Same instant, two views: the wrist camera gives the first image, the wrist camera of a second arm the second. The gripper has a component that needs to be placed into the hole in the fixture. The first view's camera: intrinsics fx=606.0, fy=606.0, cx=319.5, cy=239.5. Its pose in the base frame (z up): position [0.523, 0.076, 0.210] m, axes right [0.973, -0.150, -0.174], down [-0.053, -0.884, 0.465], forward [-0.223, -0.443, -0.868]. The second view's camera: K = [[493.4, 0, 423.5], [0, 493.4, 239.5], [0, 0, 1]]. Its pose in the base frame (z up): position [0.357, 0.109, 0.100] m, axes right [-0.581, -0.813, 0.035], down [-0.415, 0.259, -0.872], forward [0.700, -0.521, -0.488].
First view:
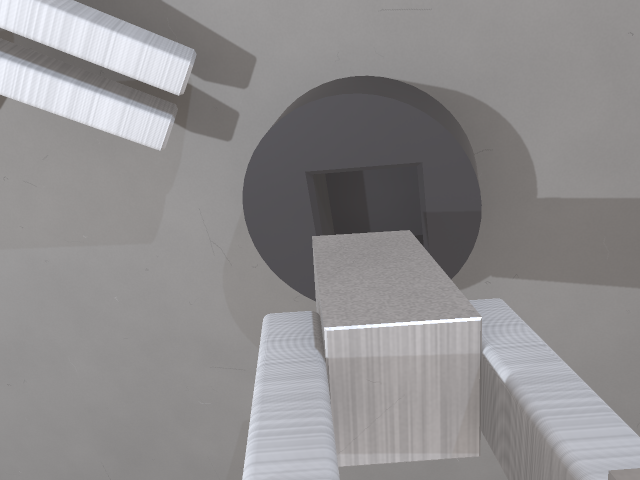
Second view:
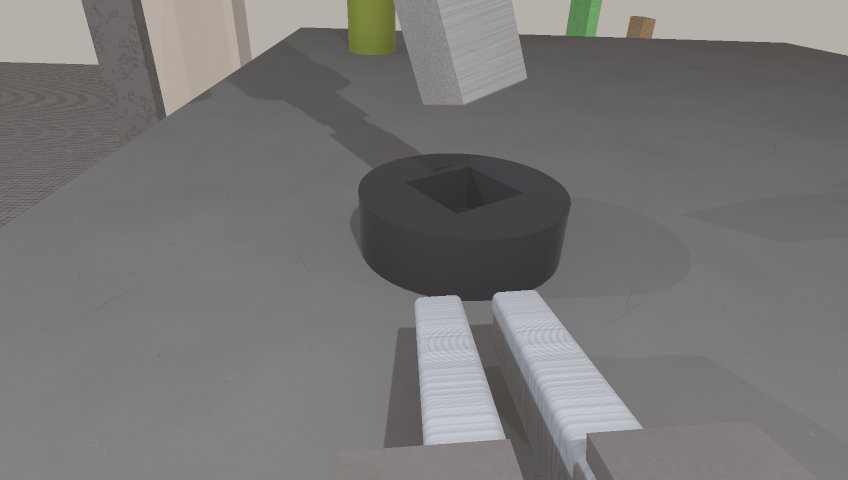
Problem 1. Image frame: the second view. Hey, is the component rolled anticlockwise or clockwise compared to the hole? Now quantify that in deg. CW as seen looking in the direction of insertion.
clockwise, 5°
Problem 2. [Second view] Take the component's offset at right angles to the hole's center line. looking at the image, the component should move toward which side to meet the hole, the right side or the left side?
the left side
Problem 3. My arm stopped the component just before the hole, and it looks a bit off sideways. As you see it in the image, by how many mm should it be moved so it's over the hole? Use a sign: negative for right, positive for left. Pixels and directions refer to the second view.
+1 mm
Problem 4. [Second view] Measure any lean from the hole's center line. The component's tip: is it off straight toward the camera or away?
Toward, by 3°.
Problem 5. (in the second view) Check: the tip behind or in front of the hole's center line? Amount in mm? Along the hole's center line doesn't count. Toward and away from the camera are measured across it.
behind, 3 mm
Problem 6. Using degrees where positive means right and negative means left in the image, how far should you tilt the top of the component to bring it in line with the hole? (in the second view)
19°
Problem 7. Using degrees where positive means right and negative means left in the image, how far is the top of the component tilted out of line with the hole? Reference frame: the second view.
-19°
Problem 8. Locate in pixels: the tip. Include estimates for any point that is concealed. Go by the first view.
(362, 279)
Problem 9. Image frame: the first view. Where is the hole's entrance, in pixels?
(369, 220)
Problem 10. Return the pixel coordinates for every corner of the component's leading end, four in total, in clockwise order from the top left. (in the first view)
(313, 237), (407, 231), (409, 319), (318, 325)
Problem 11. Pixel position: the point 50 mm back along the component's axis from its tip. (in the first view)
(388, 350)
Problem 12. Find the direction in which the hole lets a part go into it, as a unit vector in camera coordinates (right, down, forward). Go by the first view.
[0.17, -0.46, 0.87]
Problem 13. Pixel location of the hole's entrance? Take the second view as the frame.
(464, 184)
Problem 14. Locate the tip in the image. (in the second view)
(473, 93)
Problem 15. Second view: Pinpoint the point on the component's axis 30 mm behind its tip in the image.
(452, 6)
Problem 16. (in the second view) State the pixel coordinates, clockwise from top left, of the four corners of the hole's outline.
(403, 178), (469, 162), (527, 190), (457, 210)
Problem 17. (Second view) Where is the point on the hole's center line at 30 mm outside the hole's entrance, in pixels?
(470, 108)
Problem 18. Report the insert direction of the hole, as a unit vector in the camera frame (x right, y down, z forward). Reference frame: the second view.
[-0.03, 0.87, 0.49]
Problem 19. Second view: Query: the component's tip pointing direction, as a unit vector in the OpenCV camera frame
[0.28, 0.87, 0.40]
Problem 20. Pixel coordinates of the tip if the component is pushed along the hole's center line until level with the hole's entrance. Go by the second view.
(466, 181)
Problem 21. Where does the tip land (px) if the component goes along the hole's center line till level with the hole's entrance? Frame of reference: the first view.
(374, 226)
